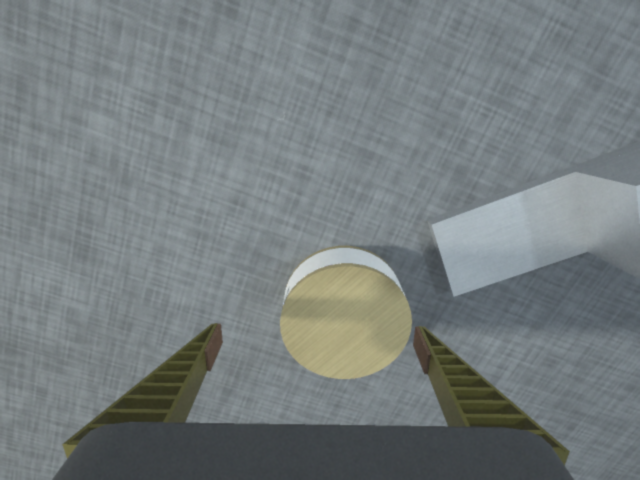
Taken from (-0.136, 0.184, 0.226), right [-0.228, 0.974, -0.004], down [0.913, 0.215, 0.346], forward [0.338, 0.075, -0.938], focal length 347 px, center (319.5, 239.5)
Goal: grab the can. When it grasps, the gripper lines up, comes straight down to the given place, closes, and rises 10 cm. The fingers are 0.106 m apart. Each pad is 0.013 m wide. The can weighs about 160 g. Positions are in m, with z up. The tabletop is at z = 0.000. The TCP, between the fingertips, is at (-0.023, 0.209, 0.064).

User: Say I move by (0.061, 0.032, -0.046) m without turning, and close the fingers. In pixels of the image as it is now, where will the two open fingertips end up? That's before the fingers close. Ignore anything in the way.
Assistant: (271, 372) and (413, 374)

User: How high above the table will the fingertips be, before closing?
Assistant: 0.018 m

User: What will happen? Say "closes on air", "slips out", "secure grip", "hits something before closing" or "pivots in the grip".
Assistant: closes on air
